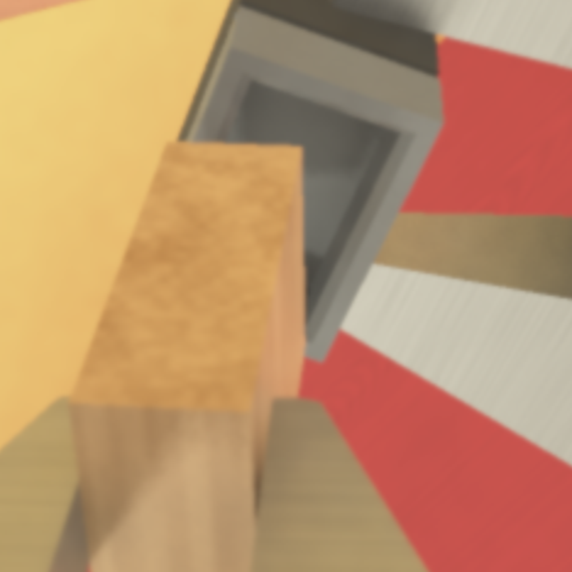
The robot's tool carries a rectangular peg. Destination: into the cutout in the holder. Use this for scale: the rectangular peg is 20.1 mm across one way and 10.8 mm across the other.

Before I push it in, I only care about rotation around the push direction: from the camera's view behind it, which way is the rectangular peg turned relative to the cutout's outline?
Counterclockwise
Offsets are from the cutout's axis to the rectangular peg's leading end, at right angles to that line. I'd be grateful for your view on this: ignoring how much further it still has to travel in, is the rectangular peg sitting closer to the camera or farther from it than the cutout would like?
closer
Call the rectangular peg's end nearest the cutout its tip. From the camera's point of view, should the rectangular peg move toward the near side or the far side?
Toward the far side.
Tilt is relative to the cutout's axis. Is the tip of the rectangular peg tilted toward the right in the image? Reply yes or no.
yes
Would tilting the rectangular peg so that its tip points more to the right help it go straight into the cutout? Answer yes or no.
no
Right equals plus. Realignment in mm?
3 mm
